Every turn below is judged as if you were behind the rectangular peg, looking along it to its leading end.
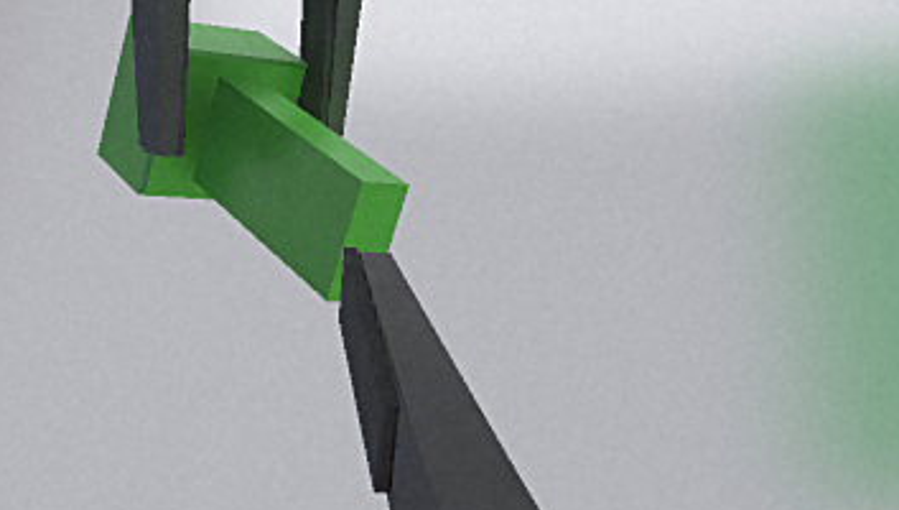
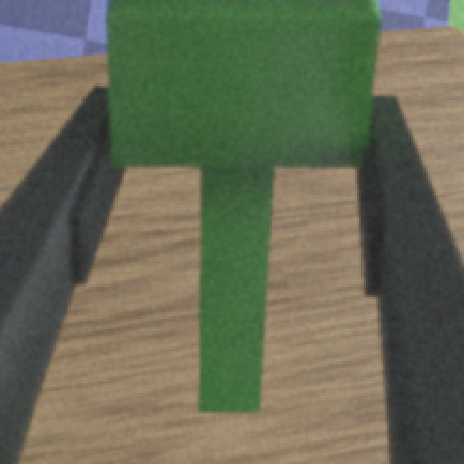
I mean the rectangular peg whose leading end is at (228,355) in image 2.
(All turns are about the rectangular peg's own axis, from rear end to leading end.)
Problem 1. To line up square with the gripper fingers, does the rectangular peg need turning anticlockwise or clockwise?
Clockwise
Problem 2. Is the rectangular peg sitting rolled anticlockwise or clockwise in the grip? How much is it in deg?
5 degrees anticlockwise
